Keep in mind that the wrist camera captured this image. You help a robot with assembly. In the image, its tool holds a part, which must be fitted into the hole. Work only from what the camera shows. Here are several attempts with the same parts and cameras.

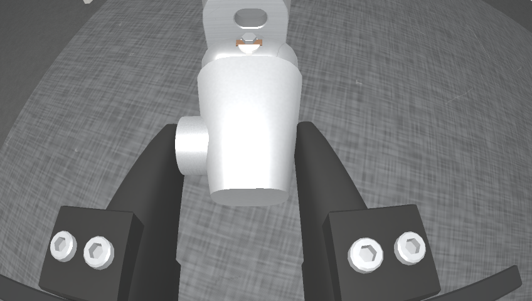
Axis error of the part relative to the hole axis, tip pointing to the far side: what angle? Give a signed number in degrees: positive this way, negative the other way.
0
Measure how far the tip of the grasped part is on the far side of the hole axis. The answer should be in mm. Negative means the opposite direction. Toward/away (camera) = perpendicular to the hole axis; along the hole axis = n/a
0
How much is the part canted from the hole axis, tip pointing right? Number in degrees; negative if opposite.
0
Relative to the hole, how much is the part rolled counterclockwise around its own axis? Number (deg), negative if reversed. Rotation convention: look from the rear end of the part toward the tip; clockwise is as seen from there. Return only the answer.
0
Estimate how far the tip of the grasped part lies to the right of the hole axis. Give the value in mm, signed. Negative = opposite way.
0
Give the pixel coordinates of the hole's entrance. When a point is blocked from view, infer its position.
[250, 18]
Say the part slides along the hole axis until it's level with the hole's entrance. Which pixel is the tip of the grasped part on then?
[250, 18]
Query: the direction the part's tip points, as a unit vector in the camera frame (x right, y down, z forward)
[-0.03, -0.90, 0.43]

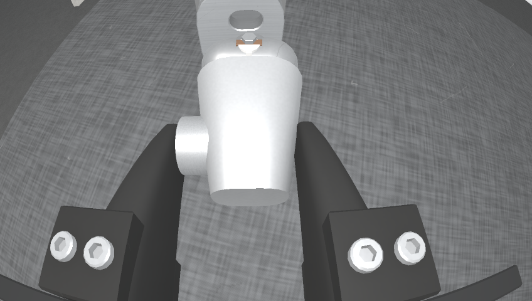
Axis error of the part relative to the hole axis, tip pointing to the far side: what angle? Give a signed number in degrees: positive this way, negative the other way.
0
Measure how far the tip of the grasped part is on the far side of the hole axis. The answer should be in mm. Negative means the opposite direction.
1
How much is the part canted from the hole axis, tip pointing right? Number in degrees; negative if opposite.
2
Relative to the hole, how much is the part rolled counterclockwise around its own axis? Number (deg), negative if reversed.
1
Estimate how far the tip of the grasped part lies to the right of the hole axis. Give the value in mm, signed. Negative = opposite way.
1
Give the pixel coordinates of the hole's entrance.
[246, 20]
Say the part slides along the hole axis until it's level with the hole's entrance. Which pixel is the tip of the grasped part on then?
[249, 22]
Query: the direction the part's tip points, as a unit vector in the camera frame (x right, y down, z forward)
[-0.03, -0.90, 0.43]

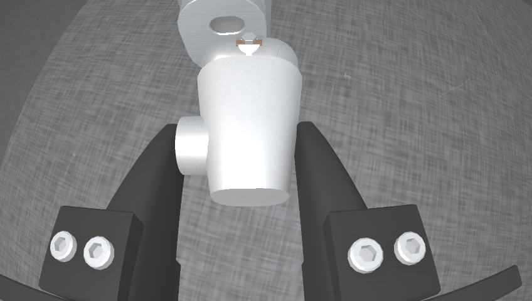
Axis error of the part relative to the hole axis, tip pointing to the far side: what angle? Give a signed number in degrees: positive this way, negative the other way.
8
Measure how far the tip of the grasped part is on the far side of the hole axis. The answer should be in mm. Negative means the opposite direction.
-1
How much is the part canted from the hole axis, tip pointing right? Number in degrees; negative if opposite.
1
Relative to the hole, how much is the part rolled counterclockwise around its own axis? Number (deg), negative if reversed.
-2
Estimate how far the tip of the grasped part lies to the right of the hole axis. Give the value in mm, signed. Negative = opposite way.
9
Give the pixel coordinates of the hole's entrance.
[227, 25]
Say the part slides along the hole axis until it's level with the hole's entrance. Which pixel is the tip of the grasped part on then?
[250, 23]
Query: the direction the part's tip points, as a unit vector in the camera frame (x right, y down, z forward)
[-0.03, -0.90, 0.43]

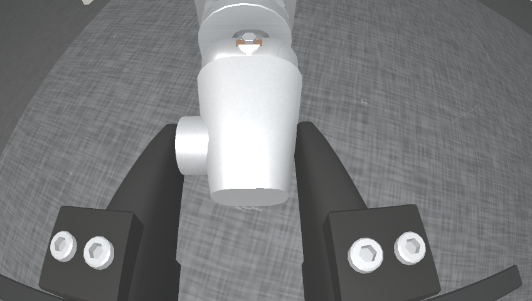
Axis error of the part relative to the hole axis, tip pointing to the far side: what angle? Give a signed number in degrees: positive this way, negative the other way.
0
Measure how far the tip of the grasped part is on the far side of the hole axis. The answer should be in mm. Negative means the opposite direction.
0
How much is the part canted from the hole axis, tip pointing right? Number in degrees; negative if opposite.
0
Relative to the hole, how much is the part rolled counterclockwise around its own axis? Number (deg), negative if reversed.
0
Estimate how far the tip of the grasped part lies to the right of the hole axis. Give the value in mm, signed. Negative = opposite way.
0
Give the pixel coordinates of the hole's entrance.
[250, 40]
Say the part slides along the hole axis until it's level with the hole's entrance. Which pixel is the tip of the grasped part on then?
[250, 39]
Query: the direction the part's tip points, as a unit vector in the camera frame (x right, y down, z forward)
[-0.03, -0.90, 0.43]

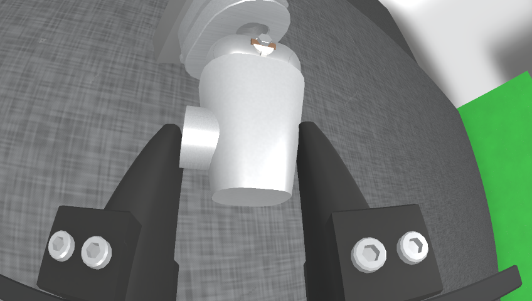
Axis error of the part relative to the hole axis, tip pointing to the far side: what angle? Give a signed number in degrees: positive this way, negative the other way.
16
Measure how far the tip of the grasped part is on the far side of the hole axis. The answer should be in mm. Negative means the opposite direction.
-1
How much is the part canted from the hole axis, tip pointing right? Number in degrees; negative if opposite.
14
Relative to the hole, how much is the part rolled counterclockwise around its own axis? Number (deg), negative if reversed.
17
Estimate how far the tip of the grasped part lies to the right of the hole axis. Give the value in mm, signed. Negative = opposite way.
-2
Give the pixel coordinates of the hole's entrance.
[252, 32]
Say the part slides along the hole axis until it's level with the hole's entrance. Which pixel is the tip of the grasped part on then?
[247, 32]
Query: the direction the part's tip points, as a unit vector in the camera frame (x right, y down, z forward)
[-0.03, -0.90, 0.43]

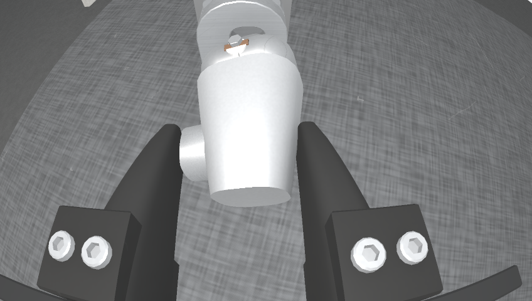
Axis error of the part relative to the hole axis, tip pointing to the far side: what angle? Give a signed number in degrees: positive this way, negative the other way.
0
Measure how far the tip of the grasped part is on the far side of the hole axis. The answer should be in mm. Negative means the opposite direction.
-1
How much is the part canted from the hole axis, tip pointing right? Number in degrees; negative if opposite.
0
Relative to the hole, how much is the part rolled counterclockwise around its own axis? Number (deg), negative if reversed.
18
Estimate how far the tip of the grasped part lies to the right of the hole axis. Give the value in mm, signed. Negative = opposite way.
1
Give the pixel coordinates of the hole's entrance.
[247, 37]
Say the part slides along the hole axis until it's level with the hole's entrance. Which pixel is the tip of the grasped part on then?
[251, 35]
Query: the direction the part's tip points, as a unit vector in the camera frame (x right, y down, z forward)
[-0.03, -0.90, 0.43]
